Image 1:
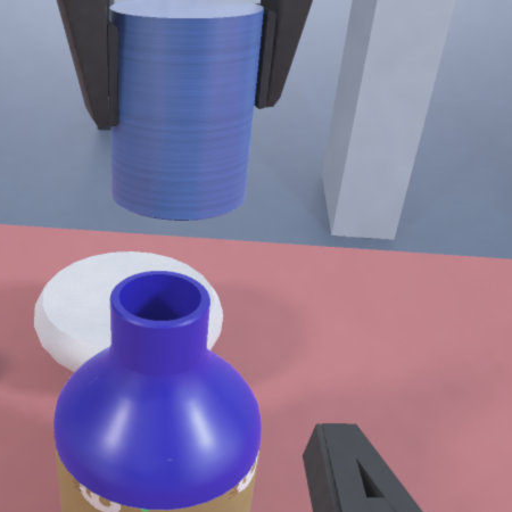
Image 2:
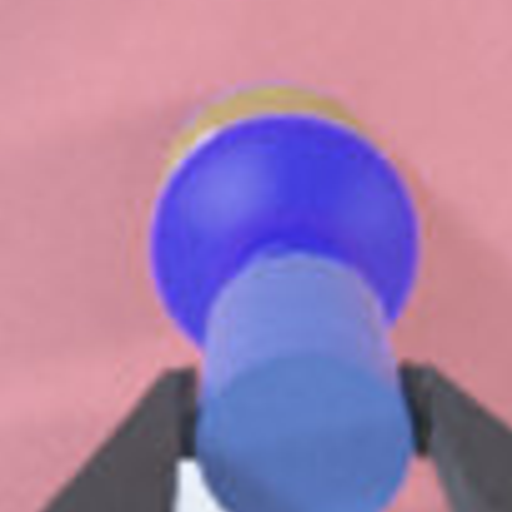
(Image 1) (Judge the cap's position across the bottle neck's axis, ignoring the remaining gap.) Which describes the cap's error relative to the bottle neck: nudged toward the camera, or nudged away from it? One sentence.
It's nudged toward the camera.
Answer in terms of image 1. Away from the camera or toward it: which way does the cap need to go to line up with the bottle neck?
away
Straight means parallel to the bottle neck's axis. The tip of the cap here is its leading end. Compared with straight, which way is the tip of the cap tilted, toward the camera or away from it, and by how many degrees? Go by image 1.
Toward the camera, 5°
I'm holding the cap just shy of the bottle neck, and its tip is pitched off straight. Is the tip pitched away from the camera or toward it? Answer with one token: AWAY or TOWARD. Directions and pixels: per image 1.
TOWARD
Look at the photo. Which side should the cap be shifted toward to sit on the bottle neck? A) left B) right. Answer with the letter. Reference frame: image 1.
A
